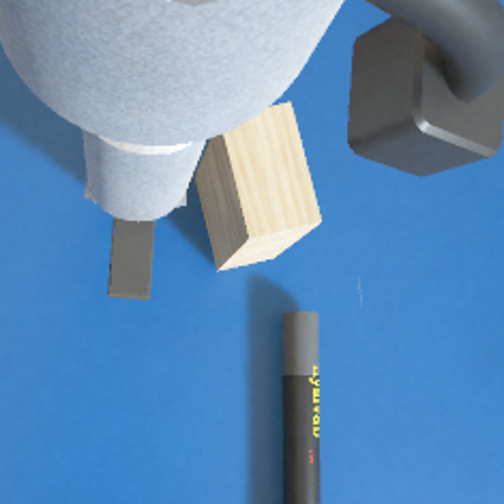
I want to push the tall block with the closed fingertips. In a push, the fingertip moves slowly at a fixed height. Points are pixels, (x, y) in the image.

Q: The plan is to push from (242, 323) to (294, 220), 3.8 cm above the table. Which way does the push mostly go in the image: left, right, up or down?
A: up

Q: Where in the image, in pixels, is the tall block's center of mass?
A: (249, 196)

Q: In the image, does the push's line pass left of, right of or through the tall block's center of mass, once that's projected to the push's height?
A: Right of it

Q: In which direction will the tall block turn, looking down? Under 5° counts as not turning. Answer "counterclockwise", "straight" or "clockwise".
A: counterclockwise
